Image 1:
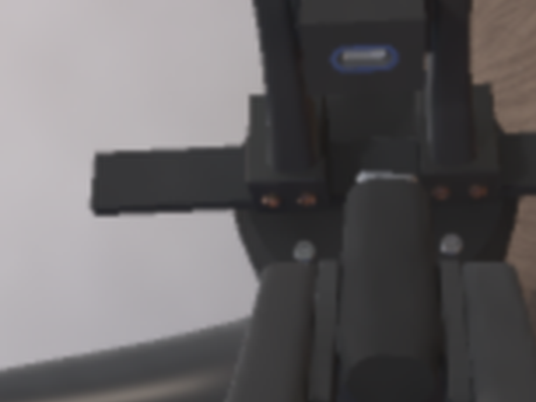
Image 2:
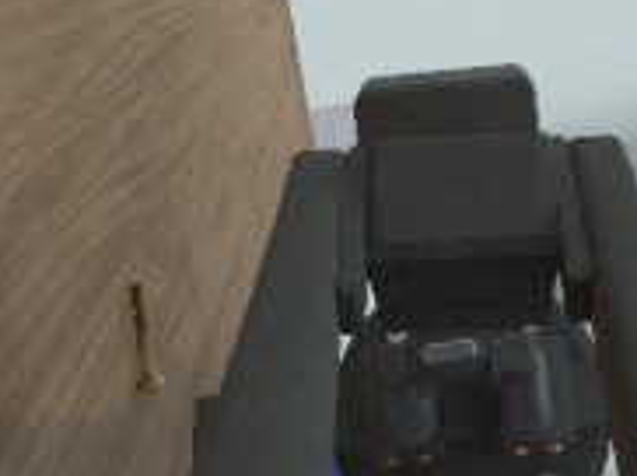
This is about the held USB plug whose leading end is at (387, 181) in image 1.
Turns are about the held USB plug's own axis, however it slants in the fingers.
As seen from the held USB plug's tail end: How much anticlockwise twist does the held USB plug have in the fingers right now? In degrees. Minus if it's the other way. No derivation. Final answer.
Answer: -4
